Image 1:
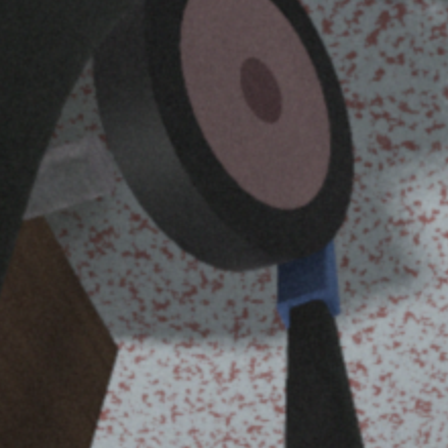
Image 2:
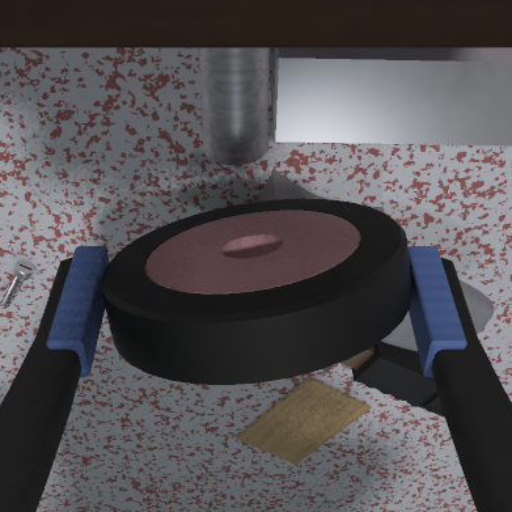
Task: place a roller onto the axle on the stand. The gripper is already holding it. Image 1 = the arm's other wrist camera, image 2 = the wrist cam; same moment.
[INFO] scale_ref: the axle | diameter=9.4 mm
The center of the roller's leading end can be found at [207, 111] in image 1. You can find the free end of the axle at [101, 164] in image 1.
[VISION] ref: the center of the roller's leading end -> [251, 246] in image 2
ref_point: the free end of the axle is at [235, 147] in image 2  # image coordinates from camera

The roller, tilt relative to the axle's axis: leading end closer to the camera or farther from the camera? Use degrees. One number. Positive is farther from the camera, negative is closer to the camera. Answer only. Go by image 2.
20
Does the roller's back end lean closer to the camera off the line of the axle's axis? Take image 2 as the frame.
Yes
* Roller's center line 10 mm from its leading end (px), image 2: [260, 301]
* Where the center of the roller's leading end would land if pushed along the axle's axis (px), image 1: [94, 151]
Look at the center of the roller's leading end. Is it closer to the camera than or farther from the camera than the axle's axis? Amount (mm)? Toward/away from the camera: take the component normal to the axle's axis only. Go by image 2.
Farther, 0.1 mm
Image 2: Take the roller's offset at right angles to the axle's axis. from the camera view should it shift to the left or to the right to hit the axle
to the left
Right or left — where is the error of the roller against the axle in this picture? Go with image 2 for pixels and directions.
Right
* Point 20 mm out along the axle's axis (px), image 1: [219, 122]
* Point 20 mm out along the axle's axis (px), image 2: [237, 251]
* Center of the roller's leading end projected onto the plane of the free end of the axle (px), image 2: [251, 146]
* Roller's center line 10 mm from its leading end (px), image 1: [261, 90]
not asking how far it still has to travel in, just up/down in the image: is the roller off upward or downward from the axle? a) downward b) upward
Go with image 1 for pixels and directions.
b
